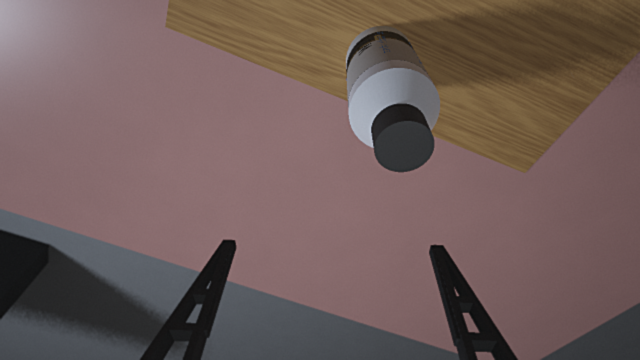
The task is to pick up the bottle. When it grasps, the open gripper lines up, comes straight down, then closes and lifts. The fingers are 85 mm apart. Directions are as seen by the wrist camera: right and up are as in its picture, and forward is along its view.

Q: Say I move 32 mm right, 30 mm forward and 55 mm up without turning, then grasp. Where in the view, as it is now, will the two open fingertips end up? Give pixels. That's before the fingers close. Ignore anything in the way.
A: [309, 128] and [472, 130]

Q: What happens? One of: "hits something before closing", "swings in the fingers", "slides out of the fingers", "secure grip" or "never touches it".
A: secure grip

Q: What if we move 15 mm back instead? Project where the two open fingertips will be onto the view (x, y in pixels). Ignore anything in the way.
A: [227, 250] and [440, 255]

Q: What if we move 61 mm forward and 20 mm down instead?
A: [259, 258] and [398, 262]

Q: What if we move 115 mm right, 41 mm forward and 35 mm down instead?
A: [459, 292] and [616, 297]

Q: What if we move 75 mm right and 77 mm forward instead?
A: [377, 222] and [508, 225]
